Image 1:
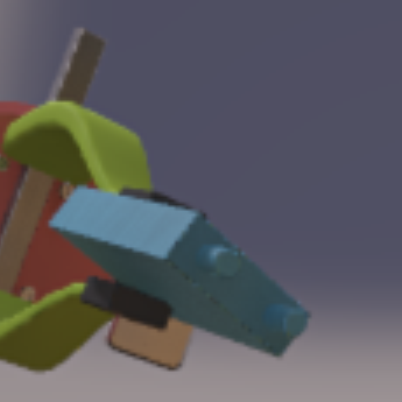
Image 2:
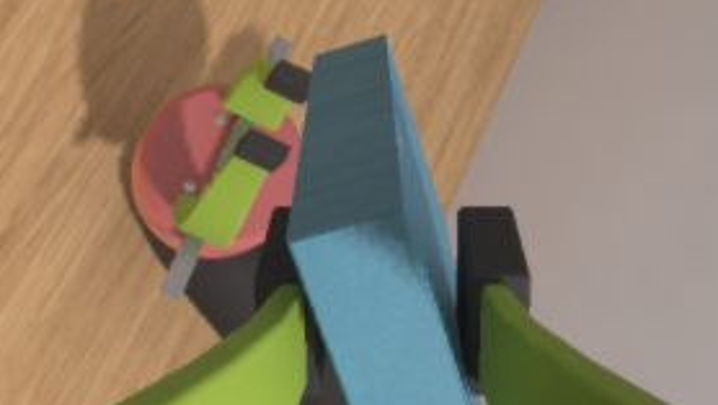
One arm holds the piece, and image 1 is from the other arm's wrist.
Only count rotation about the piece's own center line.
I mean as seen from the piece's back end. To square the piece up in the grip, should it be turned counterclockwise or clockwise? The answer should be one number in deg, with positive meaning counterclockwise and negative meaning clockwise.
-17
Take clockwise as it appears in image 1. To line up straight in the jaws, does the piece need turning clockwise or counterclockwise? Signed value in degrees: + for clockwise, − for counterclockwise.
-17
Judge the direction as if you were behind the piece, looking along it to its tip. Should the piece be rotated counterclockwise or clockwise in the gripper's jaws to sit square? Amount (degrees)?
clockwise, 17°
